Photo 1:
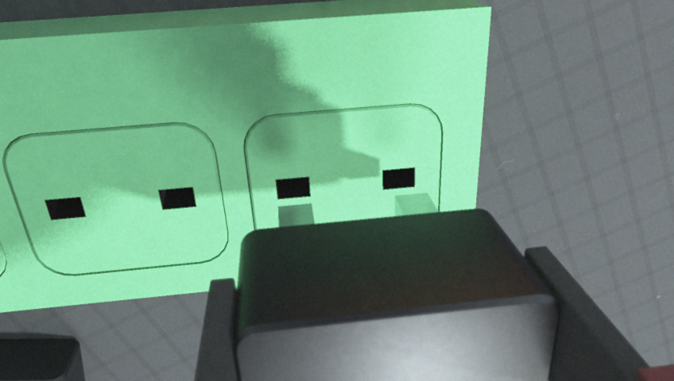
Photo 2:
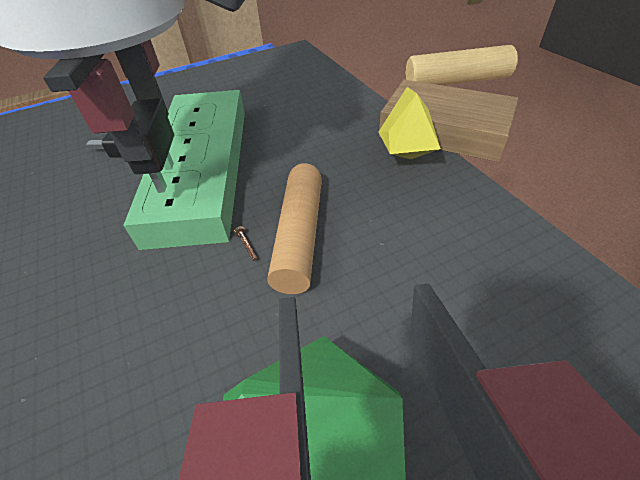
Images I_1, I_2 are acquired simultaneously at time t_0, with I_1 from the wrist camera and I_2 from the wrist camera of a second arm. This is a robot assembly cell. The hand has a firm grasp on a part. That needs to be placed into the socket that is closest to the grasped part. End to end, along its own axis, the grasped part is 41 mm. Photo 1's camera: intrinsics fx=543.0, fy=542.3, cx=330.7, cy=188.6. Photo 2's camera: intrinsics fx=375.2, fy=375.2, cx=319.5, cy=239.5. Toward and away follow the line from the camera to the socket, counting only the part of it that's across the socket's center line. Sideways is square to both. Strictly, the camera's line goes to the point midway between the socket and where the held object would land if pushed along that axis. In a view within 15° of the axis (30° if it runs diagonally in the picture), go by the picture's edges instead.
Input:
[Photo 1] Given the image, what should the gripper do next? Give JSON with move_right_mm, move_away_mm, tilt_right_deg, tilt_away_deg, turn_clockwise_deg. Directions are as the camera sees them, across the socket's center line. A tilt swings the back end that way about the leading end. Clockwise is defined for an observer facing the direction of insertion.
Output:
{"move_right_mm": 0.1, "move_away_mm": -0.2, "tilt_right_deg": 0, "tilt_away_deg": 0, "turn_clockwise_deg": 0}

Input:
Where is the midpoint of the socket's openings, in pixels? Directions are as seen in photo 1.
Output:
[346, 183]

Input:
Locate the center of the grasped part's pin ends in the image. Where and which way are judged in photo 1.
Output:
[353, 207]

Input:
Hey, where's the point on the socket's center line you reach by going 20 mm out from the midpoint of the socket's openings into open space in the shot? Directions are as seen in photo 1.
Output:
[361, 232]

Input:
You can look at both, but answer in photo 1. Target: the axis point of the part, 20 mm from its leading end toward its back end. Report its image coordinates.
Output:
[371, 266]

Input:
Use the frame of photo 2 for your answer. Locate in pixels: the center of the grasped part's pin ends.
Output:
[166, 178]

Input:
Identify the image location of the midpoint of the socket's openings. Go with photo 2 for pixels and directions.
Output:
[172, 190]

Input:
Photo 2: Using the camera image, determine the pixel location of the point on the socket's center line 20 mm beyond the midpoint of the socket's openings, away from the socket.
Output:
[161, 165]

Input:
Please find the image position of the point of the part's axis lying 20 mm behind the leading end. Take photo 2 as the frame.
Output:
[154, 150]

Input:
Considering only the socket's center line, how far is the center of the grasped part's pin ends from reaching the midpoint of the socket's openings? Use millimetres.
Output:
10.2 mm

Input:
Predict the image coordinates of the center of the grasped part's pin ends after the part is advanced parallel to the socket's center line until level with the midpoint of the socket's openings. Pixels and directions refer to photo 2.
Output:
[172, 190]

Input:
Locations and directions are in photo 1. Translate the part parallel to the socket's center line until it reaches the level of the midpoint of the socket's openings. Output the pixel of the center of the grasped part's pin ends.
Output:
[346, 184]
